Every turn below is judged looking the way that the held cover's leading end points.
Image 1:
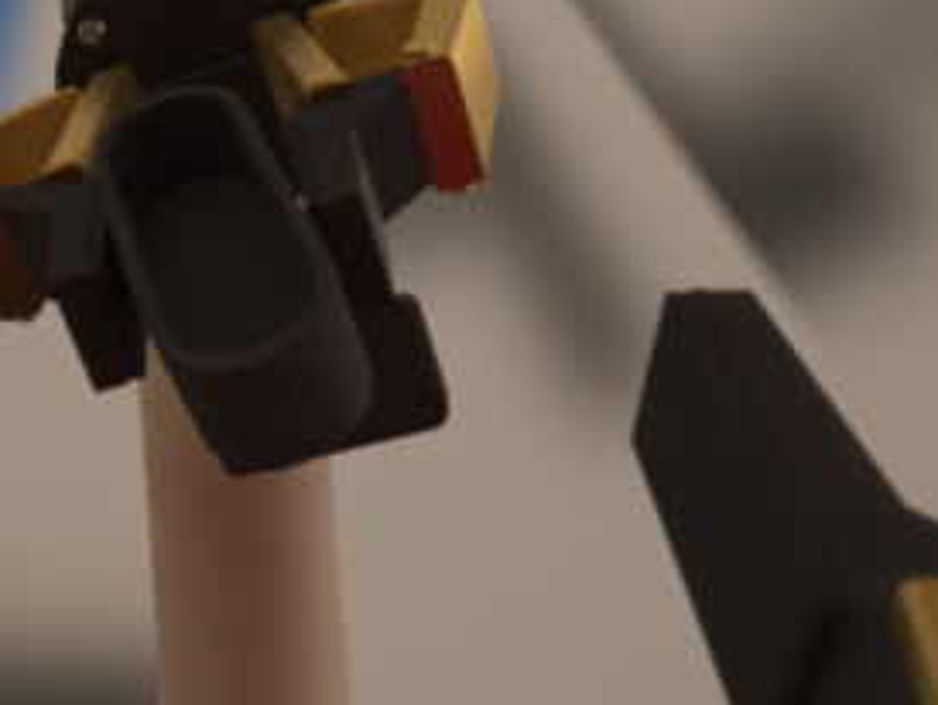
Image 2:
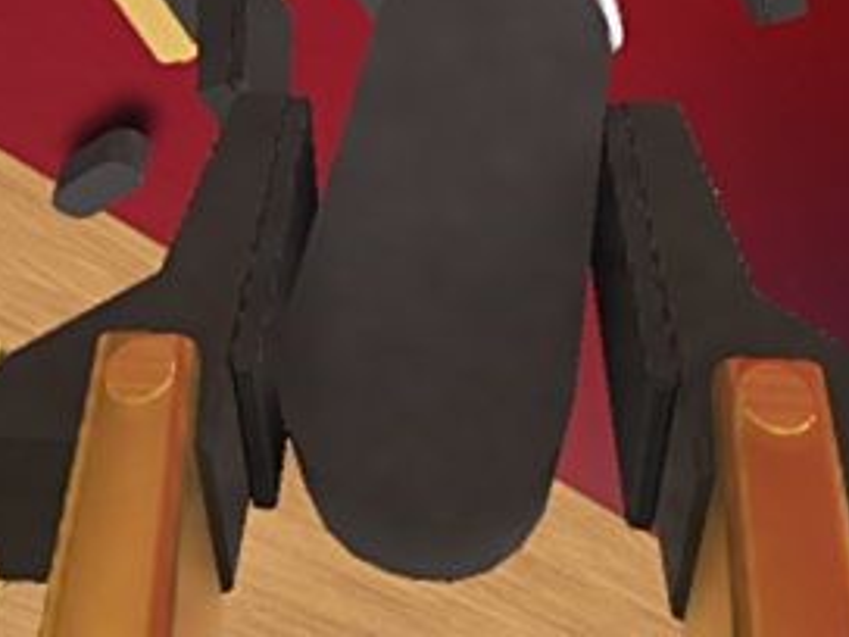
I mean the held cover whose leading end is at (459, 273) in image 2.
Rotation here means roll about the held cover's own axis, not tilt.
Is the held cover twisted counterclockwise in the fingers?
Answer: No
